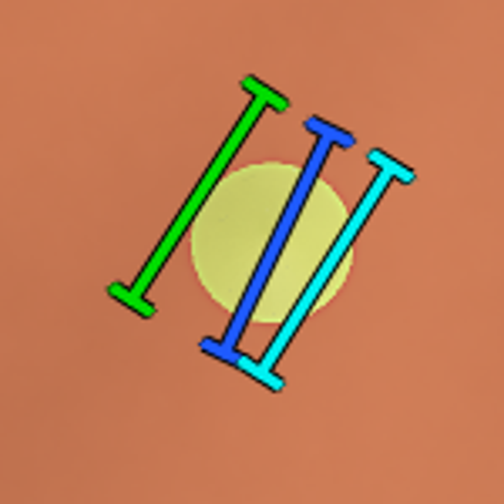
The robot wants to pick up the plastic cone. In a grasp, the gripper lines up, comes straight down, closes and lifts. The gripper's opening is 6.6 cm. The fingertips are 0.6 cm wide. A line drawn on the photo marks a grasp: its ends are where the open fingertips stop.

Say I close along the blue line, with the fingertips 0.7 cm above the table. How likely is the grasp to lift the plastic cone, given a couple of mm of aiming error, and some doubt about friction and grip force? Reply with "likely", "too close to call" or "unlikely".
unlikely
